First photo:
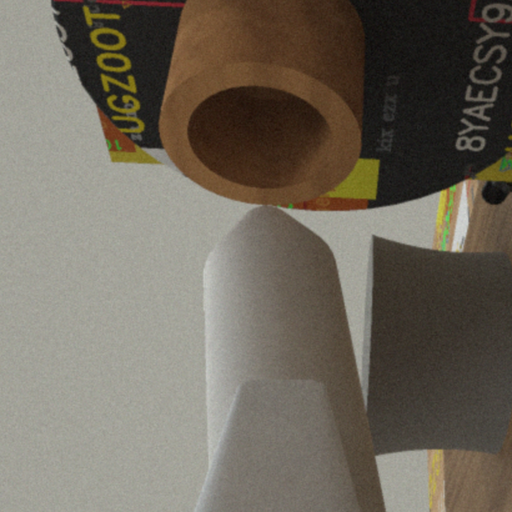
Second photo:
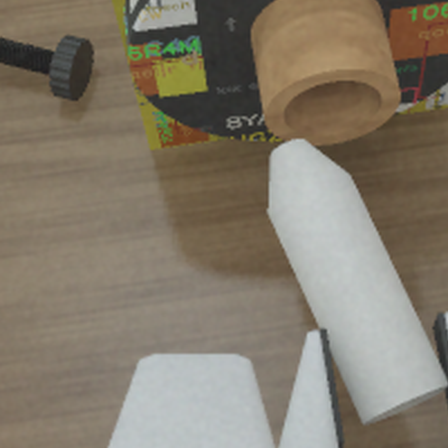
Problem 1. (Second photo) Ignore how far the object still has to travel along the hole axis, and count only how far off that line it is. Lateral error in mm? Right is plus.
-12.0 mm
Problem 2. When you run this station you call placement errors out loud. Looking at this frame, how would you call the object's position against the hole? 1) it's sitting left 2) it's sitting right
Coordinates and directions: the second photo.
1
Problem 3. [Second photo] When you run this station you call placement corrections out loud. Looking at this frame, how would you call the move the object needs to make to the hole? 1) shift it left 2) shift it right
2
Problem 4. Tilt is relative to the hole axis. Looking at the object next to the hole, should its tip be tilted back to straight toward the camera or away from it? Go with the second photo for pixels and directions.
Its tip should be tilted back away from the camera.
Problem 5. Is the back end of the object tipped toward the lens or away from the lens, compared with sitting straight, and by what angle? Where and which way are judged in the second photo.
Away from the lens, 11°
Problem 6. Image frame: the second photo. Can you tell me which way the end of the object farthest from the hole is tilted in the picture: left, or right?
Right
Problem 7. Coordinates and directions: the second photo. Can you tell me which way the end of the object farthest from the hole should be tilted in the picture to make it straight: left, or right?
Left
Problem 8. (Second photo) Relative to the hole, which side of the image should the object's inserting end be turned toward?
Right
